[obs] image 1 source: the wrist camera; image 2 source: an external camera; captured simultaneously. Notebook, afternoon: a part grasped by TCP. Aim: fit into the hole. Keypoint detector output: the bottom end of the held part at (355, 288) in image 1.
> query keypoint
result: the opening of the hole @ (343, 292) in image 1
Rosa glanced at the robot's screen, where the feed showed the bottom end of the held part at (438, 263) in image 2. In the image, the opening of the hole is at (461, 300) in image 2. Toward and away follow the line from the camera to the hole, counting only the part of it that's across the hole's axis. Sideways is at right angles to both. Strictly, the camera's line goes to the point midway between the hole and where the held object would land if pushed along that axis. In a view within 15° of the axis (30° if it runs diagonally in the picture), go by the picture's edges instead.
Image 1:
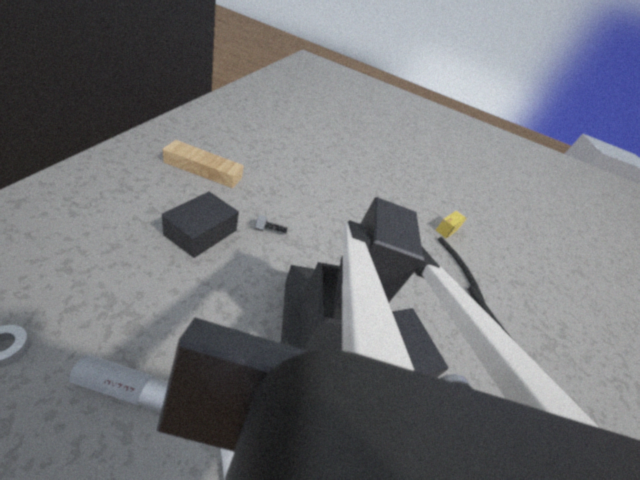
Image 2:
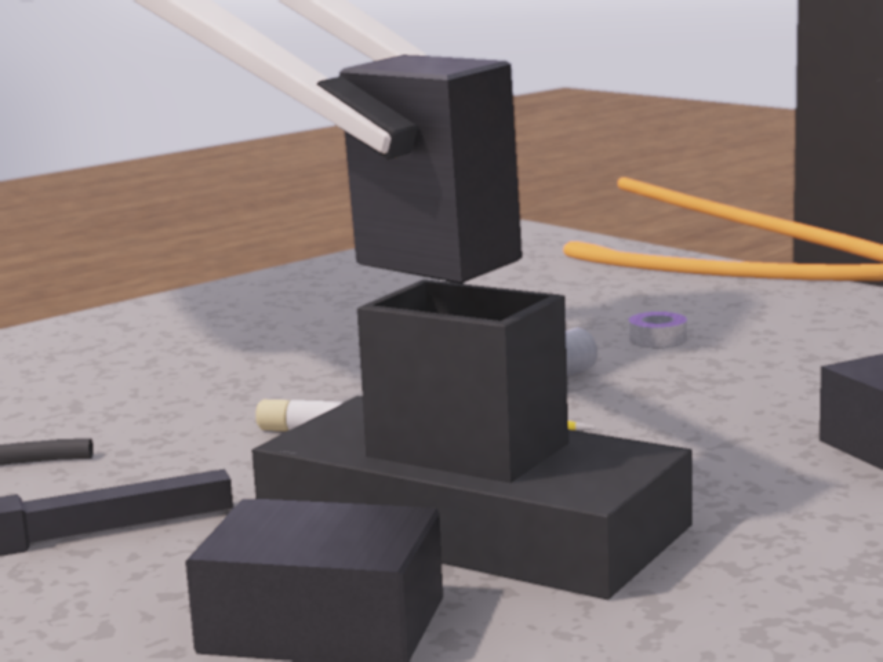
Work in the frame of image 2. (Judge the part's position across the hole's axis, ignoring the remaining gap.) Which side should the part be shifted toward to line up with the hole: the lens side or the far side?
the far side

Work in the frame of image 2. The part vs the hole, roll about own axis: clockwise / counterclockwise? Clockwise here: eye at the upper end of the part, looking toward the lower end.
Clockwise

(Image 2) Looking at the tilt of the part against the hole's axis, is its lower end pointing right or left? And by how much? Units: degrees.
1.4 degrees right

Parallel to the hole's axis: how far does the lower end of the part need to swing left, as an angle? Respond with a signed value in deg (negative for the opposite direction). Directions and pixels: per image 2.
1.4

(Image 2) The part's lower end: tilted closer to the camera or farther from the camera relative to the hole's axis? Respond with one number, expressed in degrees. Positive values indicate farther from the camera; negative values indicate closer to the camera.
2.2

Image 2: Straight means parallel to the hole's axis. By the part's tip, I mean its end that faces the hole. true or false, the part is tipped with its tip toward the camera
false

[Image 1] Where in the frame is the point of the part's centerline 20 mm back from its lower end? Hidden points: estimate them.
(371, 264)

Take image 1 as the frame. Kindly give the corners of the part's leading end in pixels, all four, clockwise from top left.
(341, 261), (373, 272), (372, 318), (335, 306)

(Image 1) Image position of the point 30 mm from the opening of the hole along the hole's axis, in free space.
(362, 257)

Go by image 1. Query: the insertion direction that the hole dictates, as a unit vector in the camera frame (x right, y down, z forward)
[-0.27, 0.70, 0.66]

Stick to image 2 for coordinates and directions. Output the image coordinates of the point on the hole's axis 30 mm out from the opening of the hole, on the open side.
(455, 179)

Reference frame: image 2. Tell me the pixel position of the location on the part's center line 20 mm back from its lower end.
(432, 182)

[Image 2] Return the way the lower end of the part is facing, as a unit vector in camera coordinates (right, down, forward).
[0.07, 0.95, 0.31]

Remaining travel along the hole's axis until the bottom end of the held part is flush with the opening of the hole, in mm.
10 mm

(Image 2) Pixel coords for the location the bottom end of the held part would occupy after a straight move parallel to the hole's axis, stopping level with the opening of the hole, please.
(440, 302)

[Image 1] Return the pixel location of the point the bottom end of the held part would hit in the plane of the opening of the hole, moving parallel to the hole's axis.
(349, 298)

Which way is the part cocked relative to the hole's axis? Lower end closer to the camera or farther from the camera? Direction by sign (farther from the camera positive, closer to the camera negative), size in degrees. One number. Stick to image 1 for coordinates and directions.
-1.2
